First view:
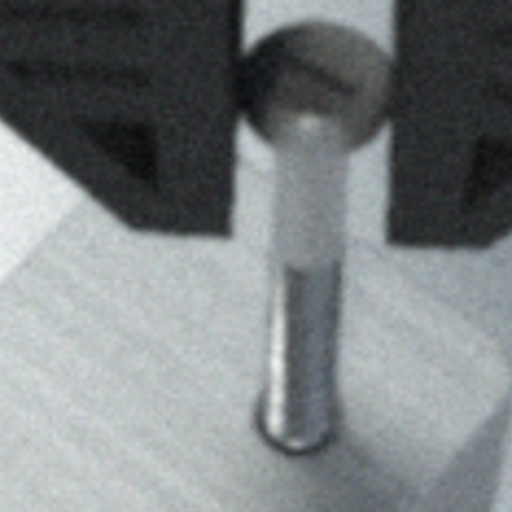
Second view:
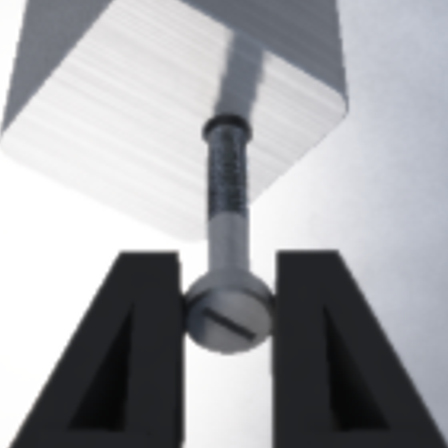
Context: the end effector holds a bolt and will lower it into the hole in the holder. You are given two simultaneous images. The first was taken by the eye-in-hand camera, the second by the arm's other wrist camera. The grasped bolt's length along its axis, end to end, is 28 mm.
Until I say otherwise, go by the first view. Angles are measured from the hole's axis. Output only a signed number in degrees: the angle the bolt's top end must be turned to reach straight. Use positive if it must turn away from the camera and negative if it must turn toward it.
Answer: -12
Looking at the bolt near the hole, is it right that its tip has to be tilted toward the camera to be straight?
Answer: No
